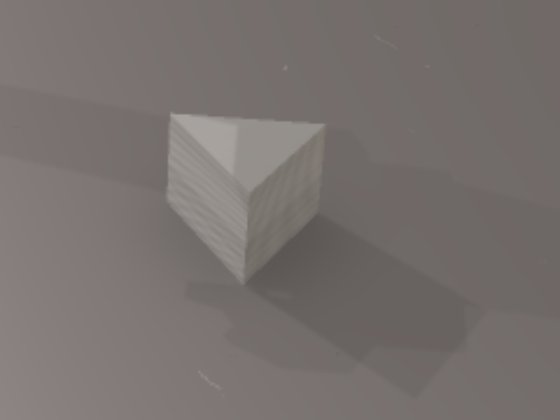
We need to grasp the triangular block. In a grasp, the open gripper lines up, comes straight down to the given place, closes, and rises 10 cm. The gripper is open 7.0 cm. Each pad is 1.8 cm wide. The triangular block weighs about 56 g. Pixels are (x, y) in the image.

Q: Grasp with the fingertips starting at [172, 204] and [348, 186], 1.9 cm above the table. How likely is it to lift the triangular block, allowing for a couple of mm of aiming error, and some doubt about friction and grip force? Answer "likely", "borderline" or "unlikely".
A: borderline
